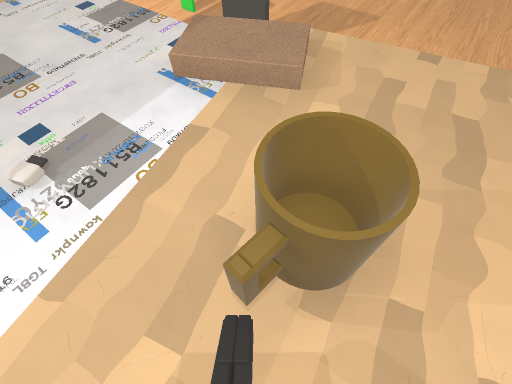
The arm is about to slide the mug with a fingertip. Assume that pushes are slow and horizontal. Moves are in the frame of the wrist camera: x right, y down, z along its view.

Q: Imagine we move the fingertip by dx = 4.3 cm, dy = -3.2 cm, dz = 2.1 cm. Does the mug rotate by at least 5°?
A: Yes

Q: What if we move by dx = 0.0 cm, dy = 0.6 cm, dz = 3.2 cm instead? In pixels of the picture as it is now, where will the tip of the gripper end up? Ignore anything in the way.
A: [242, 311]
